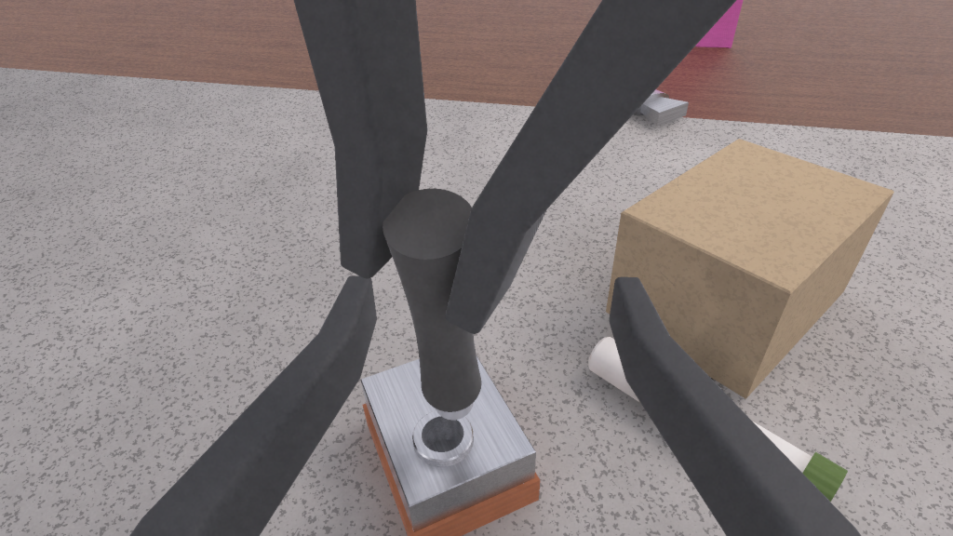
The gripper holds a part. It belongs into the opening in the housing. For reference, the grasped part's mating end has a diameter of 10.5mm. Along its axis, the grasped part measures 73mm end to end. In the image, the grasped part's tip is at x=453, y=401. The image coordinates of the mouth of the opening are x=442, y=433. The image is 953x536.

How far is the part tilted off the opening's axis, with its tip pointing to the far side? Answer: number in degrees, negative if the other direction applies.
15

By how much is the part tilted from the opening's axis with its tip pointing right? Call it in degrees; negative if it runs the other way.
1

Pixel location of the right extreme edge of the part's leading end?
x=472, y=399

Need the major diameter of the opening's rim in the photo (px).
43 px

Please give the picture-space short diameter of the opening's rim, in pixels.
36 px

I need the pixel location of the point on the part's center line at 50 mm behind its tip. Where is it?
x=439, y=299

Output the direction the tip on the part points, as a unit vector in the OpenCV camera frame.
[0.02, 0.59, 0.81]

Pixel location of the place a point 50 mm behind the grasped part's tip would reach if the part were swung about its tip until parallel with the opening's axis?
x=440, y=252

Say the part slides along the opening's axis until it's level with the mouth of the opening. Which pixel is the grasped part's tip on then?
x=456, y=433

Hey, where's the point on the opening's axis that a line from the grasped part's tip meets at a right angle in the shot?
x=439, y=401
